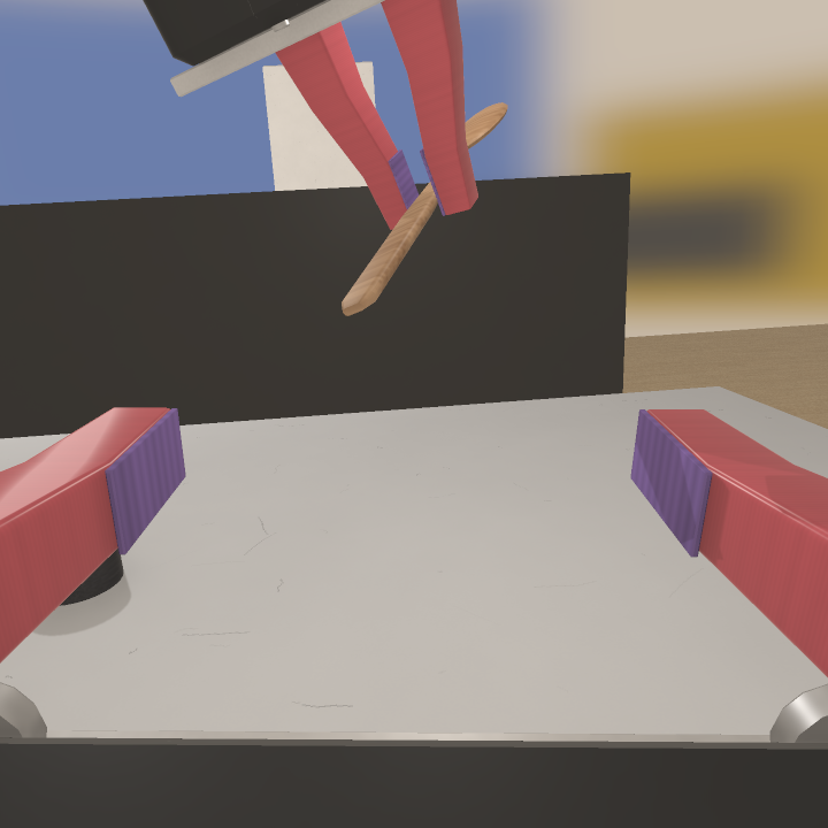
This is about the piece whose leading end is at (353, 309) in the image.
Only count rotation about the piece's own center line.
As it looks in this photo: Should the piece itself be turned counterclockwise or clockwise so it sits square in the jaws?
Clockwise
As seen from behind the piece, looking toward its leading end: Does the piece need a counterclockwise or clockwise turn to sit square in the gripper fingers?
Counterclockwise
